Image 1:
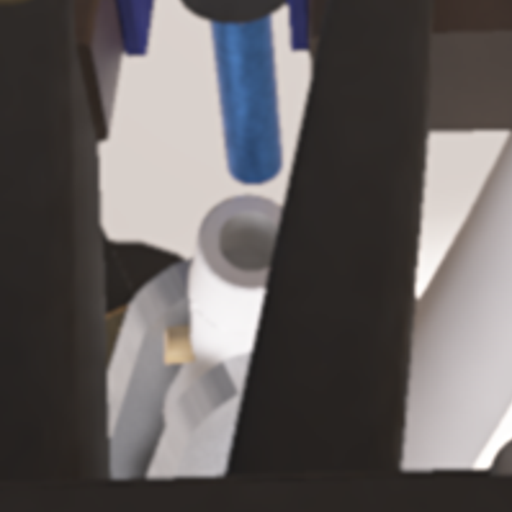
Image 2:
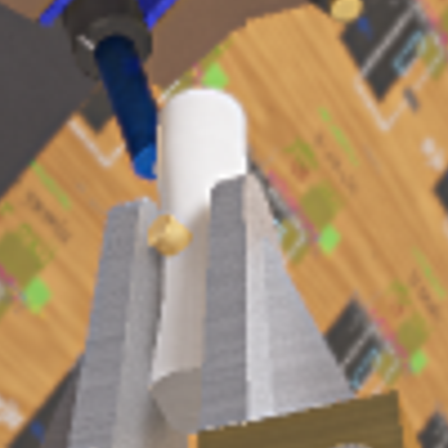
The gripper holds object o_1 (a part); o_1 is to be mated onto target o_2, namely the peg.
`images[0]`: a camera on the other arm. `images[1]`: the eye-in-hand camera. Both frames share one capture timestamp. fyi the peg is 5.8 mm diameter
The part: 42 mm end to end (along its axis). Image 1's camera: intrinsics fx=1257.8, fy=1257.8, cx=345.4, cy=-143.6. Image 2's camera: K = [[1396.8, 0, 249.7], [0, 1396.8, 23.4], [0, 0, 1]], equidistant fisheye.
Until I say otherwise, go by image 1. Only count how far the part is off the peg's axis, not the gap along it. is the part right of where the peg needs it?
no
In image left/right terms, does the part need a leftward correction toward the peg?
No
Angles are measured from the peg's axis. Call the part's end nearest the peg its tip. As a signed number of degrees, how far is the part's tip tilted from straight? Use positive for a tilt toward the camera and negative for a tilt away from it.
+12°
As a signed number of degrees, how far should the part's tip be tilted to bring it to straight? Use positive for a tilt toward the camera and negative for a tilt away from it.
-12°
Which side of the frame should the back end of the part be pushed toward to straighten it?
Right
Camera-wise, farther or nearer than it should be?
Nearer
